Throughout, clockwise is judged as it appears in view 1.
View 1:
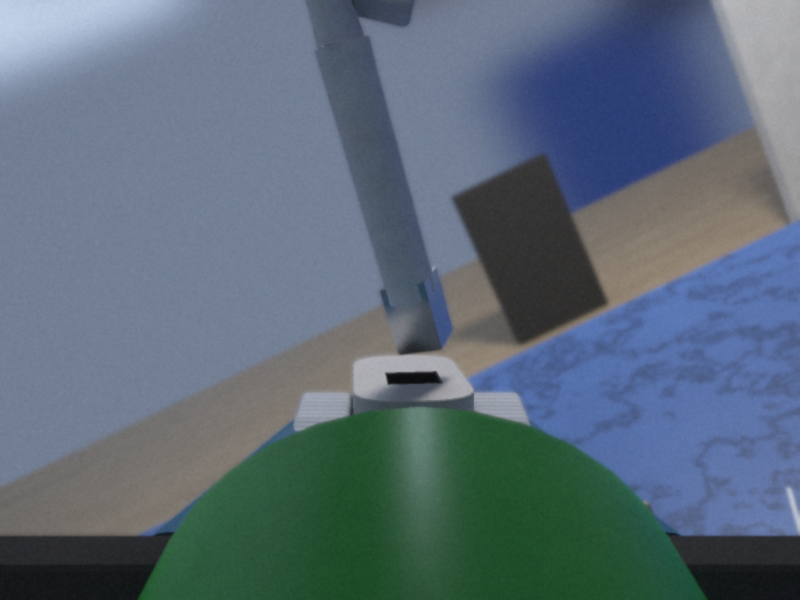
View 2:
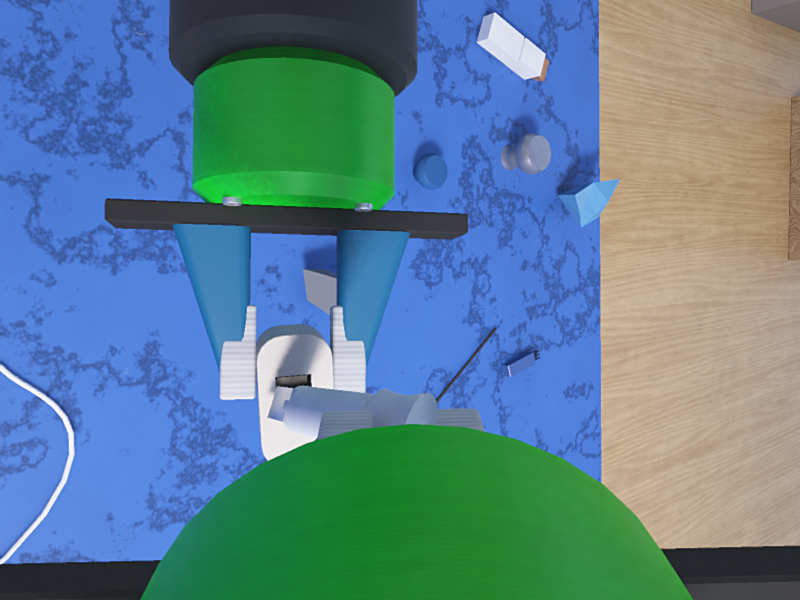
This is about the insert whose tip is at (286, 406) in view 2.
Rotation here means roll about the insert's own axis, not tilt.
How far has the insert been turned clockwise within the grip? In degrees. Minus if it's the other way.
+19

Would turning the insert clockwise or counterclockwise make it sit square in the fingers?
Counterclockwise
